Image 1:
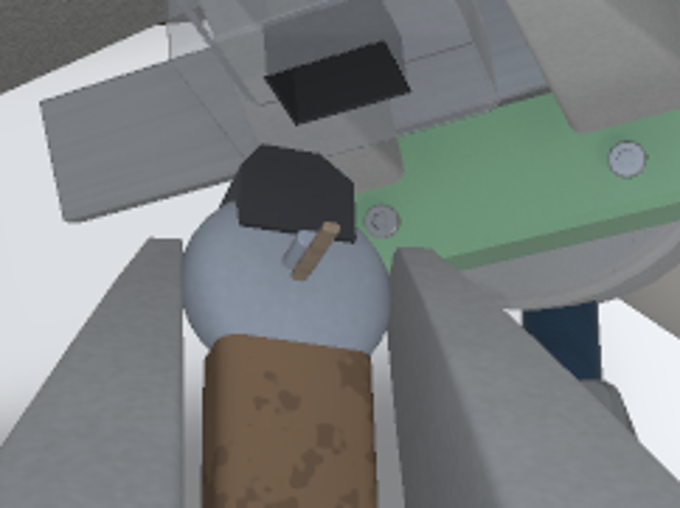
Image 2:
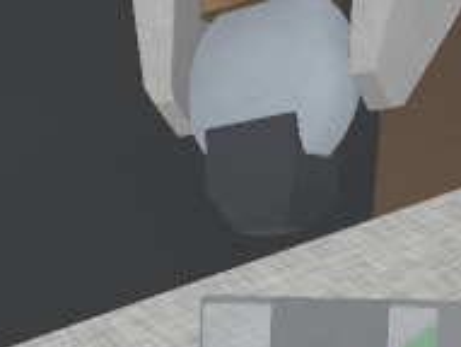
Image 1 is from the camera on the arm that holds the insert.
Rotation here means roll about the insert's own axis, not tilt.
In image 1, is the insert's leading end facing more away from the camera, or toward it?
away

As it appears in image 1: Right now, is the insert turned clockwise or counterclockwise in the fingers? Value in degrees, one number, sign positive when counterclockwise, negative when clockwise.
-12

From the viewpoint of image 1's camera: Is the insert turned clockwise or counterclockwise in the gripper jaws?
clockwise
